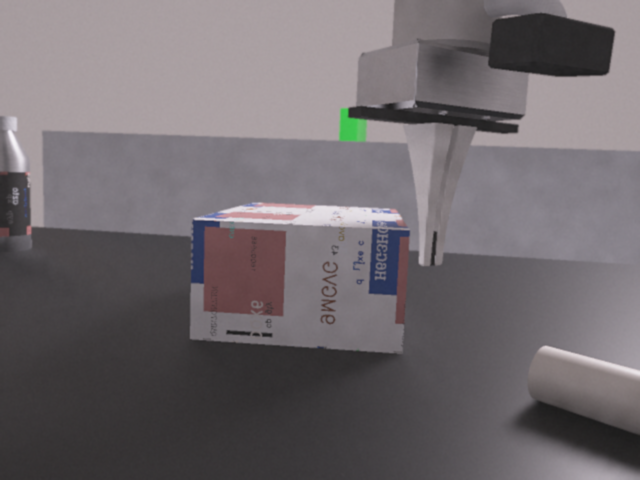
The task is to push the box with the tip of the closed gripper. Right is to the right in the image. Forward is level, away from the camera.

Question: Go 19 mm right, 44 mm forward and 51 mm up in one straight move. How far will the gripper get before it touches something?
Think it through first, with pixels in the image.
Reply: Path of the gripper's tip: (430, 265) to (450, 182)
Height above the table: 36 mm to 87 mm
Nothing is in the way.
Answer: All the way
